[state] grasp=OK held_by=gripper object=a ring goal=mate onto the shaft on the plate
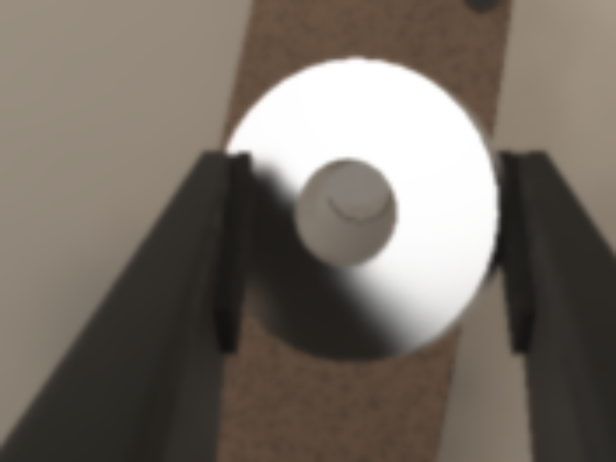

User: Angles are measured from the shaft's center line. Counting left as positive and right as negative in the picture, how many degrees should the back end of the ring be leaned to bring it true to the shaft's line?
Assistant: -24.9°

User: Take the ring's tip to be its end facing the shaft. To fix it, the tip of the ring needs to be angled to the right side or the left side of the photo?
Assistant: It needs to be angled to the left side.

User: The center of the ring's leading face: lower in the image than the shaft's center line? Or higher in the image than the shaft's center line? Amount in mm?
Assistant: 7.2 mm lower

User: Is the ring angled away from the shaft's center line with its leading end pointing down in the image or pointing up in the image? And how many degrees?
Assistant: 1.0° up
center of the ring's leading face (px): (365, 212)
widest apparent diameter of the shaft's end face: 79 px
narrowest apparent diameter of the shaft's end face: 75 px
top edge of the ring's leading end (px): (364, 68)
